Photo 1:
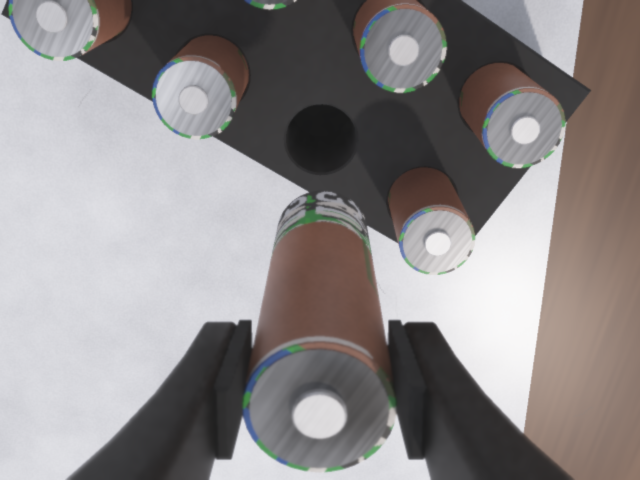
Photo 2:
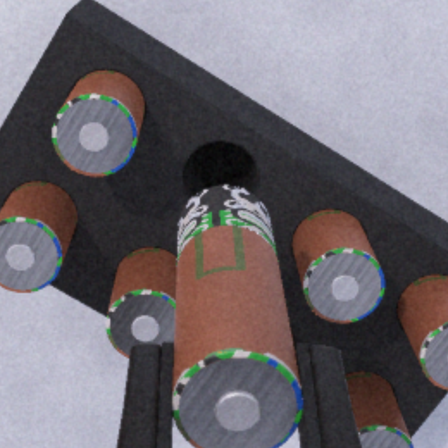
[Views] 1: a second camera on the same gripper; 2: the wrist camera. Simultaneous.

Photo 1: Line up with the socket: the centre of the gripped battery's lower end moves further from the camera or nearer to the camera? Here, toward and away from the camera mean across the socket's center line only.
nearer
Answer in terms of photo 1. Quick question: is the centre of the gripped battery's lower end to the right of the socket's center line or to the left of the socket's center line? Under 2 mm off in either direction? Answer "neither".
neither
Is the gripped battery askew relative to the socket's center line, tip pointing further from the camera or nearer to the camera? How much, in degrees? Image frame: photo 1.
5° further
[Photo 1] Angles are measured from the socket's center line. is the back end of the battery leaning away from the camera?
no
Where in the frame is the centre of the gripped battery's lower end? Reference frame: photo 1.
(322, 233)
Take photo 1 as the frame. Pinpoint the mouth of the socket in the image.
(321, 139)
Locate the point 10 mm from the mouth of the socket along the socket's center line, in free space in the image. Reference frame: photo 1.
(321, 150)
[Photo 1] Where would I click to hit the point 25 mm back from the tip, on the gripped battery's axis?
(321, 276)
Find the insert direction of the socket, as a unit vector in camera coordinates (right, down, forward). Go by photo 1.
[0.00, -0.43, 0.90]
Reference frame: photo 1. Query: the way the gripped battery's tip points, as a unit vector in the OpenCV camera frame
[0.01, -0.35, 0.94]
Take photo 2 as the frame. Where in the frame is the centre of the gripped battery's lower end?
(224, 227)
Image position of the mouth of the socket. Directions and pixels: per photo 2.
(220, 178)
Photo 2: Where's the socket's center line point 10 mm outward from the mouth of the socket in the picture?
(220, 189)
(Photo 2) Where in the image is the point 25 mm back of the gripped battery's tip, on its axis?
(228, 278)
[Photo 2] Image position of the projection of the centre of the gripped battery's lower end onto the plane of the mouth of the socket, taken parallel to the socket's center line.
(220, 160)
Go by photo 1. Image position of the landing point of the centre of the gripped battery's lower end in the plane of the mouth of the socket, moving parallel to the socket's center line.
(321, 156)
